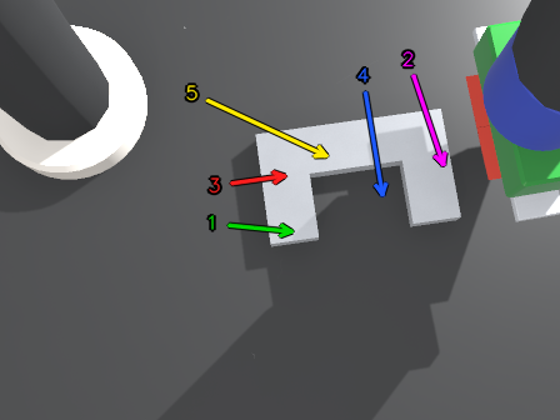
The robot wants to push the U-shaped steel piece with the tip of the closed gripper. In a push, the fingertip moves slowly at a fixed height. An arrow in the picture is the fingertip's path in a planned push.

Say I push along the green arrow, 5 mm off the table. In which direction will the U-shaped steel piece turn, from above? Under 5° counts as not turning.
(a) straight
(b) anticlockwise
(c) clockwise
b
